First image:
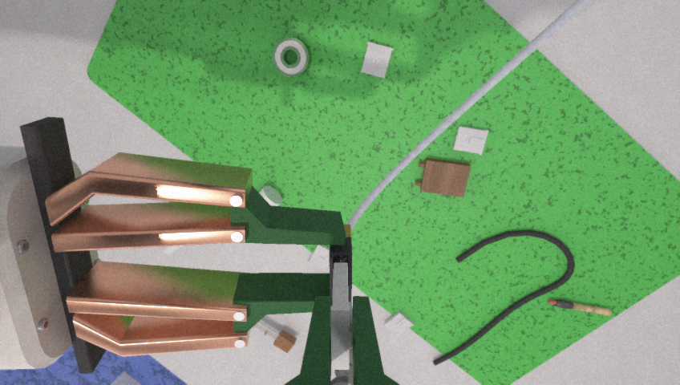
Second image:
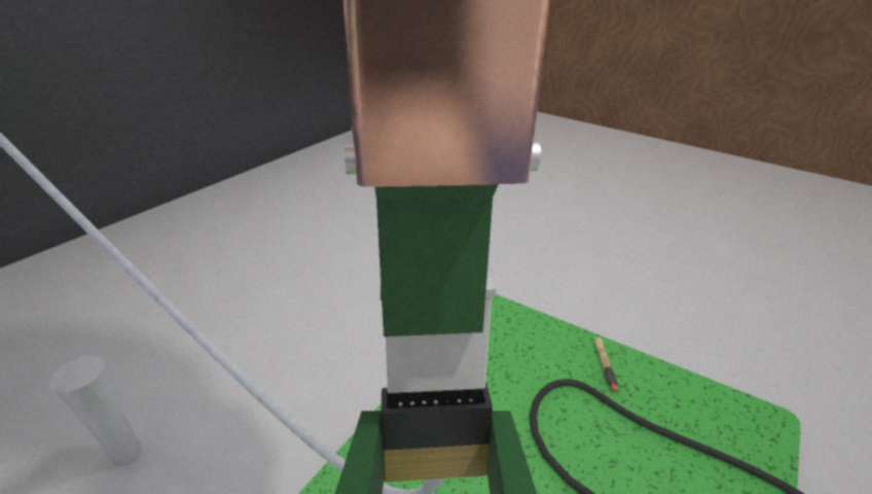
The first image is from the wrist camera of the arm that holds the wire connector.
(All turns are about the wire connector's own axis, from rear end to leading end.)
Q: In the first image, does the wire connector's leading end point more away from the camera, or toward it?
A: Away
